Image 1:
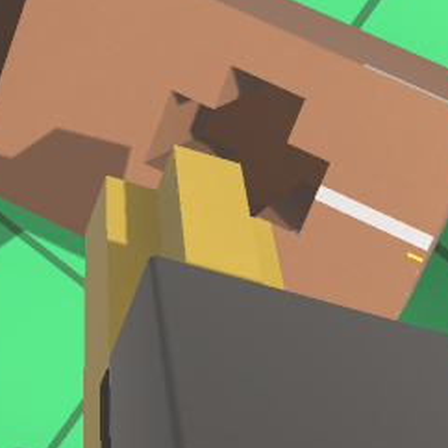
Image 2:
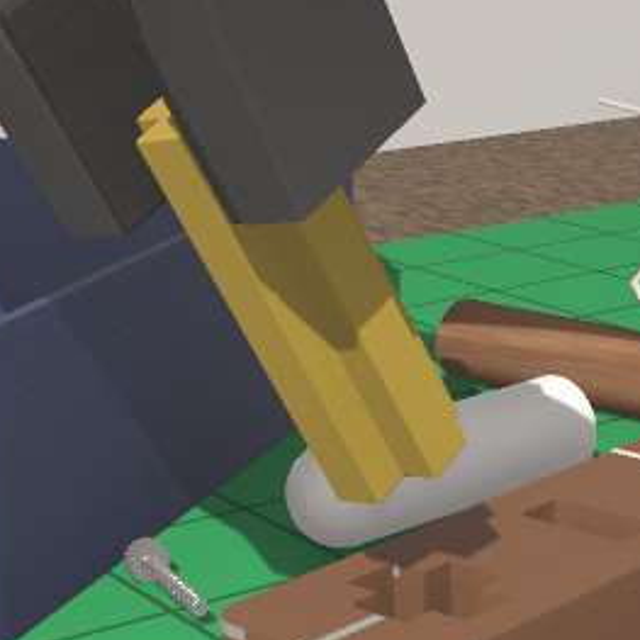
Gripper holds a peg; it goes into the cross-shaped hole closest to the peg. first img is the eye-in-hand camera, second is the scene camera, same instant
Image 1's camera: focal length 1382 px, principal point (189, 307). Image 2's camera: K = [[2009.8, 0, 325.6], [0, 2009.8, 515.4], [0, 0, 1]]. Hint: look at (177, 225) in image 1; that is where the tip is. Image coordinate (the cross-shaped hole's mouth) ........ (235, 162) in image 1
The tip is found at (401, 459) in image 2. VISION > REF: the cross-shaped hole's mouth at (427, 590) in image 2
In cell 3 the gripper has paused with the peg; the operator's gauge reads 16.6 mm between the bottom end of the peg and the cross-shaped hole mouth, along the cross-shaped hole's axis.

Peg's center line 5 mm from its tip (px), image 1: (180, 250)
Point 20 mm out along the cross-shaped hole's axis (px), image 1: (182, 194)
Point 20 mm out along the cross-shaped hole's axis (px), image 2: (426, 439)
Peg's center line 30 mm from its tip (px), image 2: (294, 262)
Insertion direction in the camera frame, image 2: [0.03, 0.94, 0.34]
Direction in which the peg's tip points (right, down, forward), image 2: [0.44, 0.76, 0.48]
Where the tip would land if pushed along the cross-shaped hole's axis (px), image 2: (402, 582)
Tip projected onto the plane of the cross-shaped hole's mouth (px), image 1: (221, 196)
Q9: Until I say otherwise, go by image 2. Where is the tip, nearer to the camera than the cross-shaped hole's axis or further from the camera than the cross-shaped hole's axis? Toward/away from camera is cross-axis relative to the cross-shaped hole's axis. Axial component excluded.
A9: Further
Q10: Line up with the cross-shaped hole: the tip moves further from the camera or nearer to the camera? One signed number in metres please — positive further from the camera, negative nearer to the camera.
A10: -0.0028
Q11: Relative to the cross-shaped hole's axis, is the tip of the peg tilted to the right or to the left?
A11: Right
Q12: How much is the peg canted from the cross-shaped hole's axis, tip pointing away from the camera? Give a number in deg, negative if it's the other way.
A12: +13
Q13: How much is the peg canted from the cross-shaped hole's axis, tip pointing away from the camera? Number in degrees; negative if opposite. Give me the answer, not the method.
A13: +13
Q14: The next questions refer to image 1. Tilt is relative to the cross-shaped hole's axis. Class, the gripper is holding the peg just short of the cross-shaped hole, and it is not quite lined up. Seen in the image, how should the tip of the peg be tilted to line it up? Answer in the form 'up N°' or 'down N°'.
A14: down 18°
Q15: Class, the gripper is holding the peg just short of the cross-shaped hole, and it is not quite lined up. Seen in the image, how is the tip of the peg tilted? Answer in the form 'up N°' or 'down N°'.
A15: up 18°
